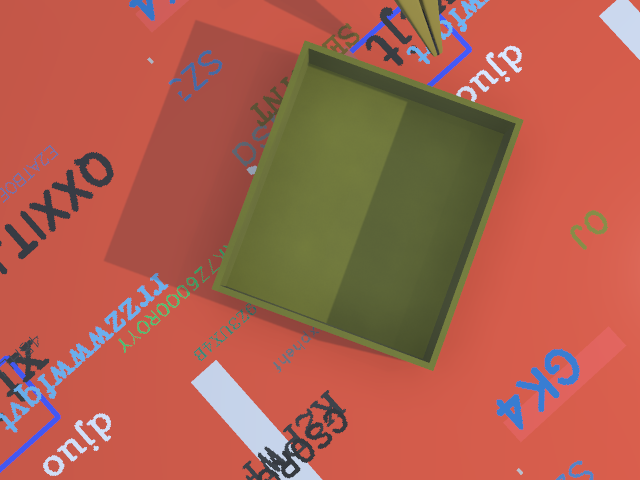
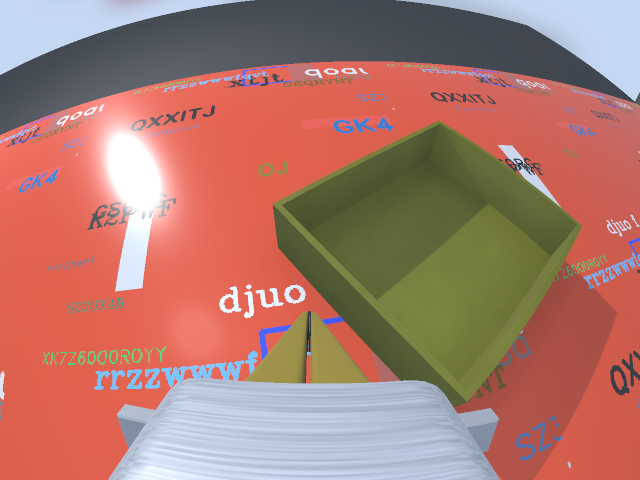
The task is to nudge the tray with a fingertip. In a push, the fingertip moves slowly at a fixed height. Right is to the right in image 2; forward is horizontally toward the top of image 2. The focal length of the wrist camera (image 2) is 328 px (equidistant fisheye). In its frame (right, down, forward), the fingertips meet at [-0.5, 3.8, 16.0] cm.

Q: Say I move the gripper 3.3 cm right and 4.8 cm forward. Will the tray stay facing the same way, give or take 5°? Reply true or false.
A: false

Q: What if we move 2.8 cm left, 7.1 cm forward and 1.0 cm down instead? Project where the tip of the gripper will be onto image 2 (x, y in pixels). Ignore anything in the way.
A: [267, 219]

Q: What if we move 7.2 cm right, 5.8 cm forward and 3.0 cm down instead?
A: [414, 255]
